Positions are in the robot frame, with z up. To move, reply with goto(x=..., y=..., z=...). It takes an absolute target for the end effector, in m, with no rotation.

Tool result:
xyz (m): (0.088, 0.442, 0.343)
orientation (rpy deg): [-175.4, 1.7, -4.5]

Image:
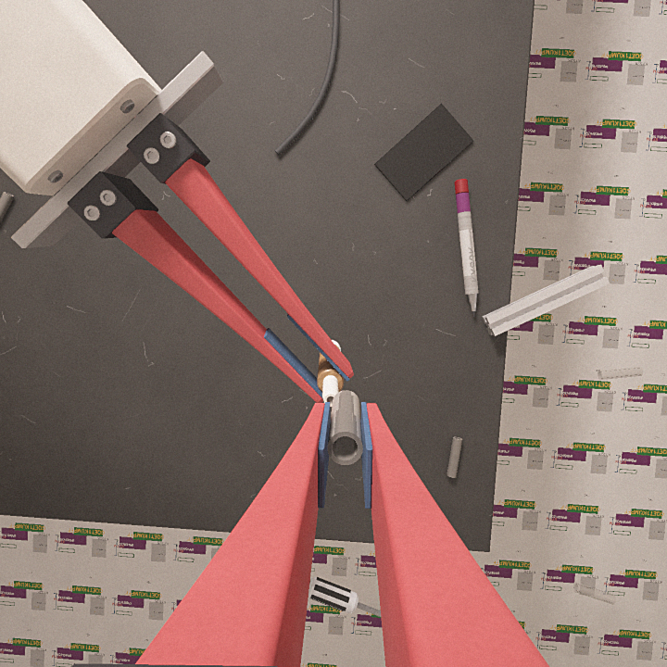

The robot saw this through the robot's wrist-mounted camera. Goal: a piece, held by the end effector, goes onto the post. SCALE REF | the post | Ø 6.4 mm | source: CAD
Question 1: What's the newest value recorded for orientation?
[-175.4, 1.7, -4.5]

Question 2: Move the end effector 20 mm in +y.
goto(x=0.088, y=0.462, z=0.343)
